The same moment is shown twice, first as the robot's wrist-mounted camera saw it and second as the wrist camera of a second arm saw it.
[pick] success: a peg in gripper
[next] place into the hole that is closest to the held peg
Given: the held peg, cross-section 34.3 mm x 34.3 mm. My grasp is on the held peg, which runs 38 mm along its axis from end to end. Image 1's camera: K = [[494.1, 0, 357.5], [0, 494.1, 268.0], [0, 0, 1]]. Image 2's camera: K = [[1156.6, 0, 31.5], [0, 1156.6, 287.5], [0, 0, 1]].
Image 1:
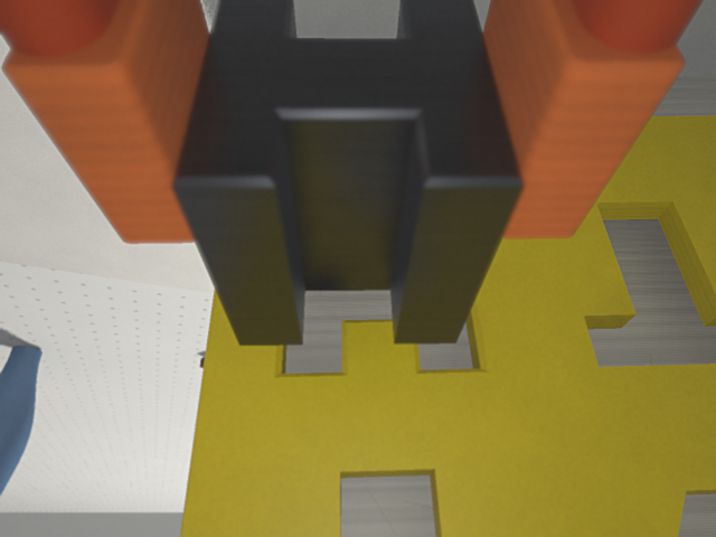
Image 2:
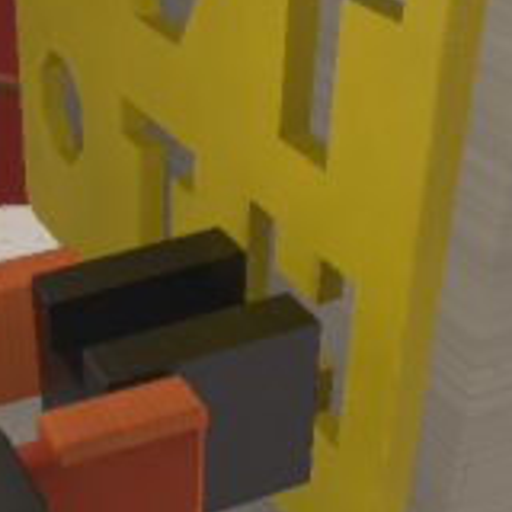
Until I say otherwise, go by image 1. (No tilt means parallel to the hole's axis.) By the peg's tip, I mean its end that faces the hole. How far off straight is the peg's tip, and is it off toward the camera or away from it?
2°, toward the camera
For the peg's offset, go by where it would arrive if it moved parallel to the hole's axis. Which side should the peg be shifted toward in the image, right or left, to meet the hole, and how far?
Right, 5.5 mm
